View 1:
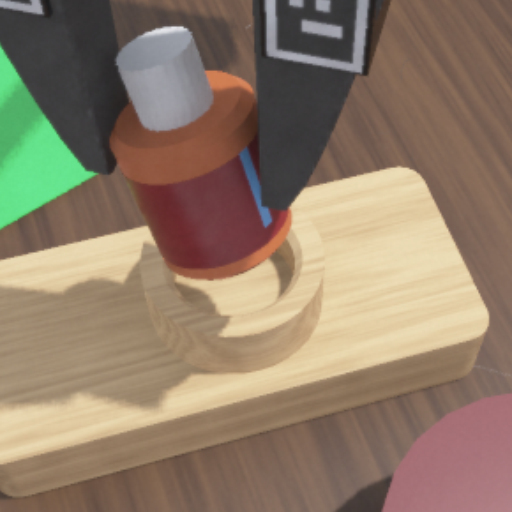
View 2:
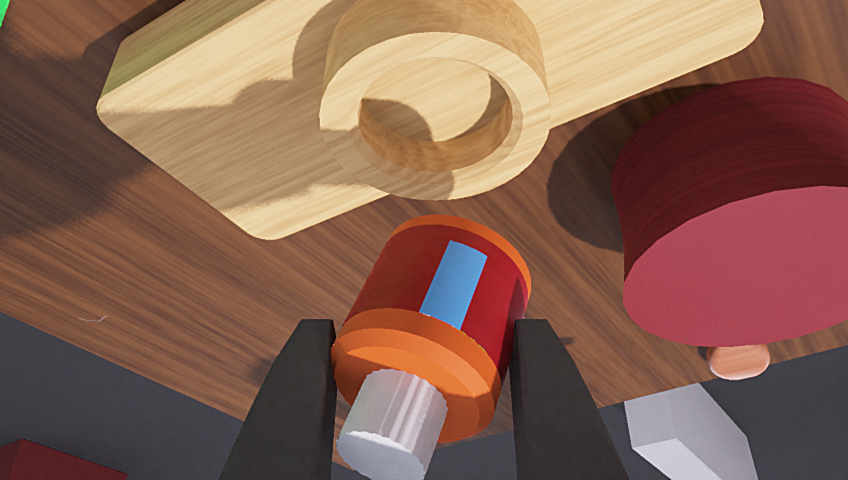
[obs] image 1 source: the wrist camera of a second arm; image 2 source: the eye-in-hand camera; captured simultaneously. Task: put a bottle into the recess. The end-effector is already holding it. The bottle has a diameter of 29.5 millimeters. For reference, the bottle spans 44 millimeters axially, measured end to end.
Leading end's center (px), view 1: x=229, y=240
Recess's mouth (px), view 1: x=232, y=258
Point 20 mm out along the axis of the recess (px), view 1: x=227, y=203
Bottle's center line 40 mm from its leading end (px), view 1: x=161, y=68
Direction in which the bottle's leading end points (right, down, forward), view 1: [0.27, 0.61, 0.75]
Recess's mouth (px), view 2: x=435, y=126
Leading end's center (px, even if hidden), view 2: x=459, y=266
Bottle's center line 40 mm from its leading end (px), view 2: x=388, y=438
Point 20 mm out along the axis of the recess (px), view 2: x=436, y=203
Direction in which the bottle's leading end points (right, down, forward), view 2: [0.31, -0.66, 0.68]
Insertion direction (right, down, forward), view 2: [0.00, -0.80, 0.60]
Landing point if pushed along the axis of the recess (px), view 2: x=455, y=172
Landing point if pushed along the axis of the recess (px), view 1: x=235, y=306
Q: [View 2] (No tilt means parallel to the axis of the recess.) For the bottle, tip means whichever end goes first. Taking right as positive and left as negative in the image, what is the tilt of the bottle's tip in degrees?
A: 18°
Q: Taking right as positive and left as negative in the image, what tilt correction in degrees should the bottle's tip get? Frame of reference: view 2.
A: -18°
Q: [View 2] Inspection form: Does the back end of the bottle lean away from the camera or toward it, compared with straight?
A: The back end leans 10° toward the camera.
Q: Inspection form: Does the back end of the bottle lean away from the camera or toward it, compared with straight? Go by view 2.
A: The back end leans 10° toward the camera.
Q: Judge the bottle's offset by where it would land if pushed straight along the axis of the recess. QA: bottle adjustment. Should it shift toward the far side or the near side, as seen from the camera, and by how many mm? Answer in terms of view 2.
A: Near side, 13.8 mm
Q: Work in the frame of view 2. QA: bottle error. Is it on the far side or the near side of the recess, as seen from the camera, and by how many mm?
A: Far side, 13.8 mm
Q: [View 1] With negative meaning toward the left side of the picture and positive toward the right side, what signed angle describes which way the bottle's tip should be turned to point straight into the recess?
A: -14°
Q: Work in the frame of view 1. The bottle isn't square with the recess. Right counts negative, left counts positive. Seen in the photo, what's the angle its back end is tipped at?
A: 14°
